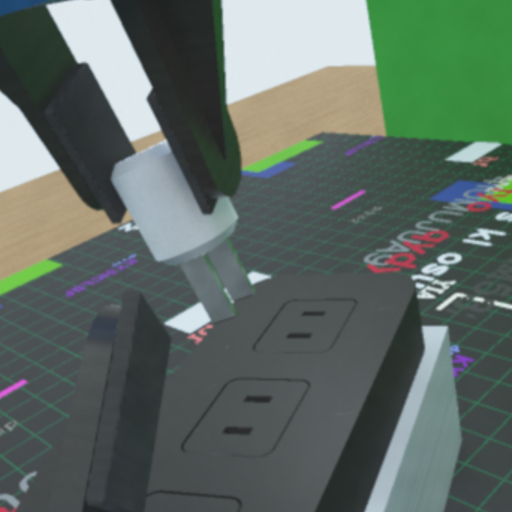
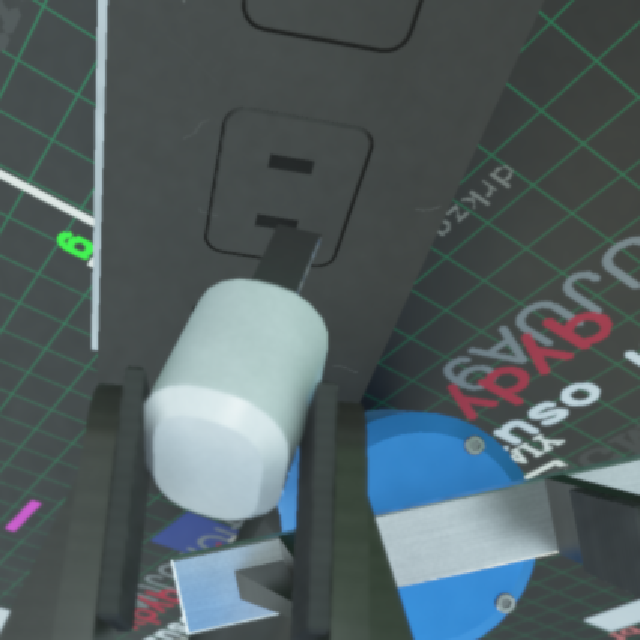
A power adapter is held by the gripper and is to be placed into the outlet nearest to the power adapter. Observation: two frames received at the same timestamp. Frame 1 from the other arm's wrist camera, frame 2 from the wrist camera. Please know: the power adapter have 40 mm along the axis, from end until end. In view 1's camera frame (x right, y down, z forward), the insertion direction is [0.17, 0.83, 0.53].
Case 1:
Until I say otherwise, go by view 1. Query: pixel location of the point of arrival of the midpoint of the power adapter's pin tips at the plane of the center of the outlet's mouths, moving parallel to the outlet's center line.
(262, 396)
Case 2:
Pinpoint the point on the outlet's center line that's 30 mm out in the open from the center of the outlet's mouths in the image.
(214, 310)
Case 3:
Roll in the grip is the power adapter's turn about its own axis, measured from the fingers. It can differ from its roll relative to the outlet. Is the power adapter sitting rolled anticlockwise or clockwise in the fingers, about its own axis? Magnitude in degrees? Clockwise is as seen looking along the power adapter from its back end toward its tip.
1 degree clockwise
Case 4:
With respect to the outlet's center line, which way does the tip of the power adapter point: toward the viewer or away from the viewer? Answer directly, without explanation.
Toward
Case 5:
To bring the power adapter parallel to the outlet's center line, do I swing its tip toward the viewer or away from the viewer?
Away
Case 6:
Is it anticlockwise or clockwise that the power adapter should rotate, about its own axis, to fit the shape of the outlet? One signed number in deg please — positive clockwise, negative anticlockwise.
6
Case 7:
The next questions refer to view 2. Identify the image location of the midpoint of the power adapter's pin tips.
(294, 267)
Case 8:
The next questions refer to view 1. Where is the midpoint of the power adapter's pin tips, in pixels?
(235, 308)
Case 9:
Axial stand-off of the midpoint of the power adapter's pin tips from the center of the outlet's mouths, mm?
26.1 mm
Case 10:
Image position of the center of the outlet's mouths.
(248, 414)
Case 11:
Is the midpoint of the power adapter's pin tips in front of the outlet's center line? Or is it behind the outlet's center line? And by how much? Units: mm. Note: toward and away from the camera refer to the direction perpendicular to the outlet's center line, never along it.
6.1 mm behind
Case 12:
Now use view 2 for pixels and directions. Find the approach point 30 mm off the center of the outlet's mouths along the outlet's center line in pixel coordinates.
(279, 322)
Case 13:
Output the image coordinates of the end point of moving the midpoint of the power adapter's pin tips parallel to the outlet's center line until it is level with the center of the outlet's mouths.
(296, 158)
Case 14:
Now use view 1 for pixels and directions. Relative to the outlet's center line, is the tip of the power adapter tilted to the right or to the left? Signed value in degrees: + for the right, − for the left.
10
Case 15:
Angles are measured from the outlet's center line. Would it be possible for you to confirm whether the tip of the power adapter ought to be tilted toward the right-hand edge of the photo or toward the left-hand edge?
It ought to be tilted toward the left-hand edge.
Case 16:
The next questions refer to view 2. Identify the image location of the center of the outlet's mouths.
(283, 194)
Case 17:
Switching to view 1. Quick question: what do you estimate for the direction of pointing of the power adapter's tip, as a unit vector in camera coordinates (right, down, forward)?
[0.39, 0.84, 0.38]
